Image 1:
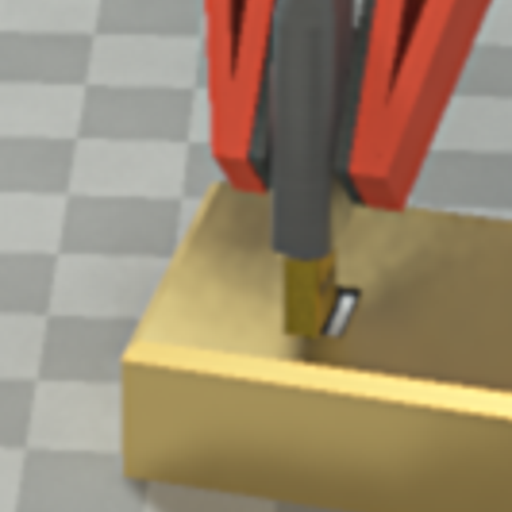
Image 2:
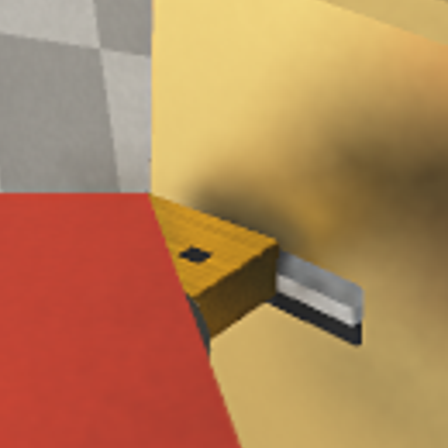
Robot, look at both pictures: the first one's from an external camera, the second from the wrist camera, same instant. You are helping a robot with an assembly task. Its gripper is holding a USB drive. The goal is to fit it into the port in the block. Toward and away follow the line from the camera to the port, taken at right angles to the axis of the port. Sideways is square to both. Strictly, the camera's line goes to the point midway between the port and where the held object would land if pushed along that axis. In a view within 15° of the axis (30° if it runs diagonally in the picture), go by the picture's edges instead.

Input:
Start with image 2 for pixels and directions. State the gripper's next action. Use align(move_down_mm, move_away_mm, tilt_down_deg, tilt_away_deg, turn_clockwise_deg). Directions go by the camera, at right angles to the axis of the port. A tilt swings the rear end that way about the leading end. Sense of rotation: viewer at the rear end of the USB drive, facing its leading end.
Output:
align(5.6, -3.3, -3, 6, 0)
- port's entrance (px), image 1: (334, 310)
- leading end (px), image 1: (309, 318)
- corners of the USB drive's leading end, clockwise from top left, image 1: (302, 297), (336, 302), (315, 340), (281, 335)
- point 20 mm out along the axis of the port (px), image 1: (336, 178)
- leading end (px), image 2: (210, 241)
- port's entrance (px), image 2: (294, 286)
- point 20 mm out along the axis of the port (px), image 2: (98, 397)
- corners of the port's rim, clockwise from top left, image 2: (229, 226), (364, 288), (361, 348), (228, 284)
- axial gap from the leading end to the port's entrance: 2.1 mm
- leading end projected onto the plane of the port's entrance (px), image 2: (229, 231)
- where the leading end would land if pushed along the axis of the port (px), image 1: (309, 332)
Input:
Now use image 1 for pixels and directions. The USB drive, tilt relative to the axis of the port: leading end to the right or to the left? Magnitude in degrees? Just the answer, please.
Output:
0°
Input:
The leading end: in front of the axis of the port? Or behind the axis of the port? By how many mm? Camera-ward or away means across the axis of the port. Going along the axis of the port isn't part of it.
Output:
5.7 mm in front
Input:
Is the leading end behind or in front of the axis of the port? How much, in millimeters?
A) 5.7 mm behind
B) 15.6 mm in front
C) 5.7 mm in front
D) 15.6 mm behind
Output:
C
